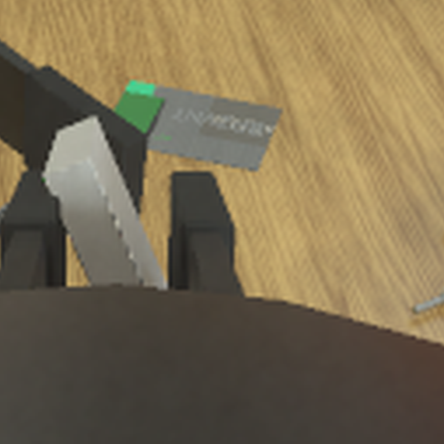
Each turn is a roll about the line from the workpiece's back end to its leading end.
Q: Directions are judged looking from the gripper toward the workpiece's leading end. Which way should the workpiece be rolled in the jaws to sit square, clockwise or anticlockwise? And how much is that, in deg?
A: Clockwise, 23°

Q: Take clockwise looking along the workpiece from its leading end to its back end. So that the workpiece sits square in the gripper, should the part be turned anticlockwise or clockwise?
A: Anticlockwise

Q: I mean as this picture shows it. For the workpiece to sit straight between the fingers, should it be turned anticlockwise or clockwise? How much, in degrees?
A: Clockwise, 23°
